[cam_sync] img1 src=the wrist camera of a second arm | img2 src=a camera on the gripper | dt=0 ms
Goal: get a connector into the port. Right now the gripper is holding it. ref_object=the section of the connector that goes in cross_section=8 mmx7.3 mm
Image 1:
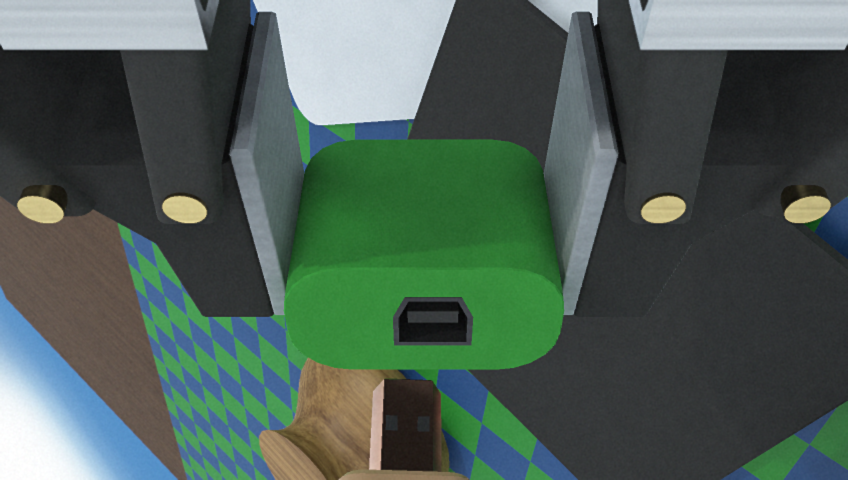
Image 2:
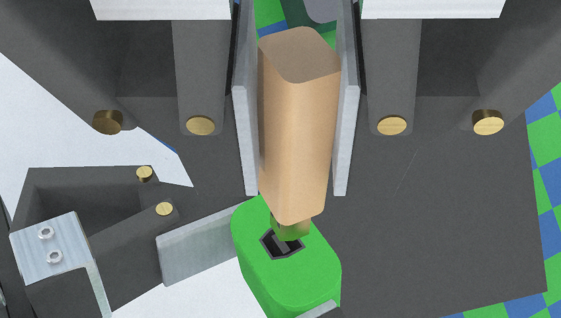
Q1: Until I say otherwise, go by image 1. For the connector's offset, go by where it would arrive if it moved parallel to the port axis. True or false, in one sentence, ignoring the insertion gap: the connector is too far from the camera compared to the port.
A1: True, it is too far from the camera.
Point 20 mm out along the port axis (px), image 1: (434, 463)
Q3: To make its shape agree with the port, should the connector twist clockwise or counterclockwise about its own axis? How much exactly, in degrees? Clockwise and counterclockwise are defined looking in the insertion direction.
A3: 4° counterclockwise
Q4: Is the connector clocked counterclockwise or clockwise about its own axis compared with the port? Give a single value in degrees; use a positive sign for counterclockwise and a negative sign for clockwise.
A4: -4
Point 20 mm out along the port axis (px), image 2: (275, 197)
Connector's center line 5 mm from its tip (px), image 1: (406, 432)
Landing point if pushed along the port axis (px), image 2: (290, 248)
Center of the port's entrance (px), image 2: (280, 241)
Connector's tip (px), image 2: (288, 227)
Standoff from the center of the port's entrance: 10.1 mm
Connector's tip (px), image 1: (406, 393)
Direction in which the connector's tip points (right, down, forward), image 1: [0.00, -0.77, 0.63]
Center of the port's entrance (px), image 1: (432, 321)
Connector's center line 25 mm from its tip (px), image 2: (292, 159)
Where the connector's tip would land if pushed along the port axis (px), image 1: (408, 326)
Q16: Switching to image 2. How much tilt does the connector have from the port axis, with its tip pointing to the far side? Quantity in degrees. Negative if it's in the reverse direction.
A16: -2
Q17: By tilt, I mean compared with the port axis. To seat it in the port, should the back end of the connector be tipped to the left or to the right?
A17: left
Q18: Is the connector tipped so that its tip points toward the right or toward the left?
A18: Its tip points toward the left.
